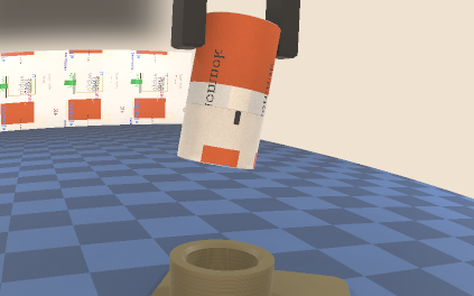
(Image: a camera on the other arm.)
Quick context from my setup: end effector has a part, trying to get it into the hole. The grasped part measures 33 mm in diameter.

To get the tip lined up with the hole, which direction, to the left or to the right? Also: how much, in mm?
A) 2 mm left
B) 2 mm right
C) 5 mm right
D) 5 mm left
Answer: C
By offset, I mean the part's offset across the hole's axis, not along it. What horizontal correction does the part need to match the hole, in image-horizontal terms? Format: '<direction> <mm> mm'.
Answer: right 5 mm
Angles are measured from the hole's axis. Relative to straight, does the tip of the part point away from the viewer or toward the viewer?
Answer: toward
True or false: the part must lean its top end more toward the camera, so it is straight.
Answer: True
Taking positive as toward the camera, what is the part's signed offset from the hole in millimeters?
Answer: +6 mm
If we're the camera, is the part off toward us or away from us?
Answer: toward us
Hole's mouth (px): (222, 255)
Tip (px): (215, 162)
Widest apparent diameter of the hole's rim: 73 px
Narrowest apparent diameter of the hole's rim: 25 px
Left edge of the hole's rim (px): (185, 253)
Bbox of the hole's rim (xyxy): [185, 243, 258, 268]
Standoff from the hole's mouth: 44 mm
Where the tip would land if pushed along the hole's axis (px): (211, 259)
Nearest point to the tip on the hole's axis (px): (227, 160)
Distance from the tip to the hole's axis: 8 mm
